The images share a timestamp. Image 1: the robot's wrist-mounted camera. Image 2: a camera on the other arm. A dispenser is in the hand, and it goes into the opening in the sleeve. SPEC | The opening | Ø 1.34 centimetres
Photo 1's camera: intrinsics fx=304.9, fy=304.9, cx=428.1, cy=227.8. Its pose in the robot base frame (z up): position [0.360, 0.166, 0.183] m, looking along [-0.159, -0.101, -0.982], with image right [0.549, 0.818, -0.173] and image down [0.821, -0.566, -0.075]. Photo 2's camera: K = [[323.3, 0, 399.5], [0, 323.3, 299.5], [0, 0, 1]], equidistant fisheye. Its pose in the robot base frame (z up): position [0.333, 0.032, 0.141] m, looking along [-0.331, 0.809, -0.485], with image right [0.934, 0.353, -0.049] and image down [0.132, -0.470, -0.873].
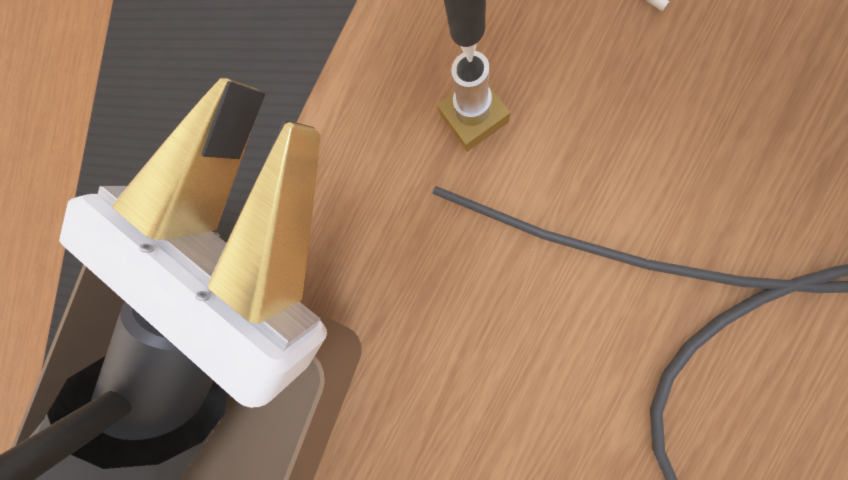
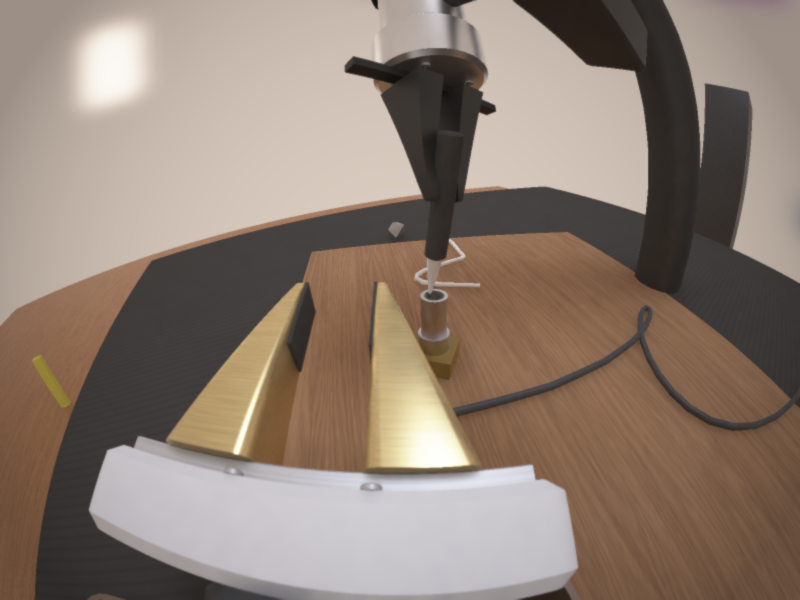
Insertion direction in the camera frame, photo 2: [0.05, 0.87, 0.49]
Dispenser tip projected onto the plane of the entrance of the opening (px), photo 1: (470, 60)
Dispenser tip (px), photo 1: (470, 59)
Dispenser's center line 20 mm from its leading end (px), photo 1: (468, 39)
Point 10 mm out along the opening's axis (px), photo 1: (469, 55)
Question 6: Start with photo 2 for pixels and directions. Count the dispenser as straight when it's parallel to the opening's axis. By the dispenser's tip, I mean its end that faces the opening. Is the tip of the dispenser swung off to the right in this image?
No.
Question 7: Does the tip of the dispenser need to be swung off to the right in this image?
Yes.
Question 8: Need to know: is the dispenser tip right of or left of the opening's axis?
Left
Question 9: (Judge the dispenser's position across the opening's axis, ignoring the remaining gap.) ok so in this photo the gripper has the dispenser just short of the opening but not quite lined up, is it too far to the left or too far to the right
too far to the left
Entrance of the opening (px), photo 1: (470, 68)
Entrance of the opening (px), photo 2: (434, 295)
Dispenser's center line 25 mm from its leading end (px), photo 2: (434, 260)
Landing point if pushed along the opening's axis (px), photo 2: (429, 293)
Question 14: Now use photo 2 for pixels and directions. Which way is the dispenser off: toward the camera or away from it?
Away from the camera, 3.3 mm.
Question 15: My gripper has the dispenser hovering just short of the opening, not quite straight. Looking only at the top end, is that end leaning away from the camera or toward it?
Toward the camera.
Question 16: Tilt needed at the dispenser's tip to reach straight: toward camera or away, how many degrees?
Toward, 8.4°
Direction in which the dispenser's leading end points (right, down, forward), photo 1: [0.17, -0.12, 0.98]
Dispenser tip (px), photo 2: (429, 292)
